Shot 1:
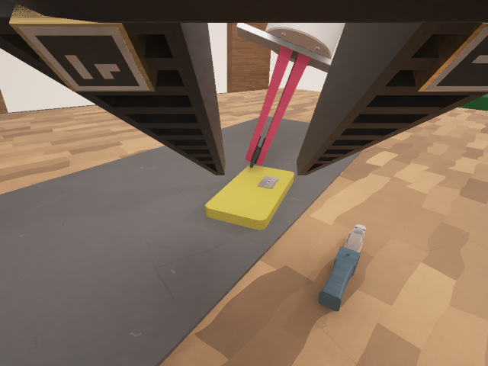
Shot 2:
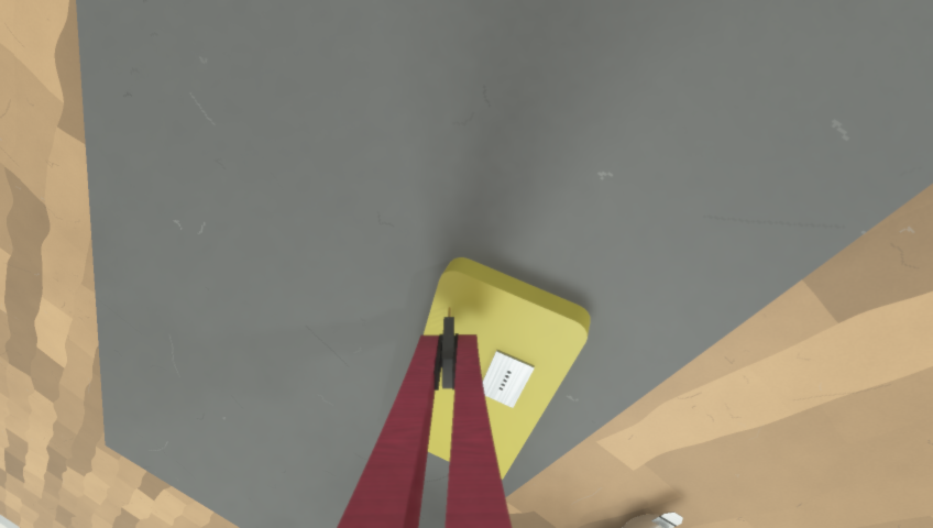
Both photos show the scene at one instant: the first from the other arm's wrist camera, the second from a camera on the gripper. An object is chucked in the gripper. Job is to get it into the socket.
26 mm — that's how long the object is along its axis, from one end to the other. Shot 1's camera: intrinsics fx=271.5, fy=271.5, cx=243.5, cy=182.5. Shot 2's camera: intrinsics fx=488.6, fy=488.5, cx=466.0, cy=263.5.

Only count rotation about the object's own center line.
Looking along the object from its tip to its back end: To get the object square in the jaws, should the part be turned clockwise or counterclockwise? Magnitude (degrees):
clockwise, 2°
